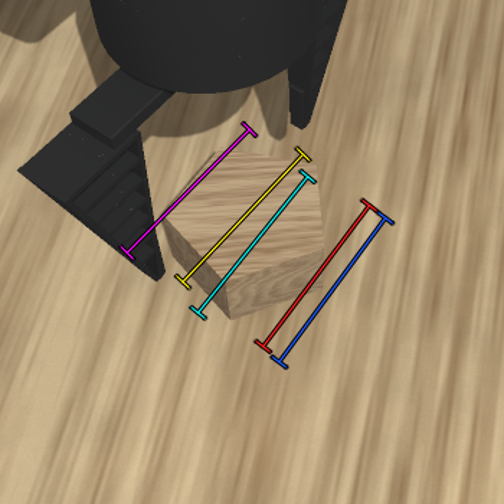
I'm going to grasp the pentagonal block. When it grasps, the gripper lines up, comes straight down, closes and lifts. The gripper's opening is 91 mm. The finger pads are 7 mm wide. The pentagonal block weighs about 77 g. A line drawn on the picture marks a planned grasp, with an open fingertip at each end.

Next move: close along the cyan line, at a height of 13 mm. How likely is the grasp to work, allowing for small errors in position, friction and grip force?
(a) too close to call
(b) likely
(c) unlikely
b
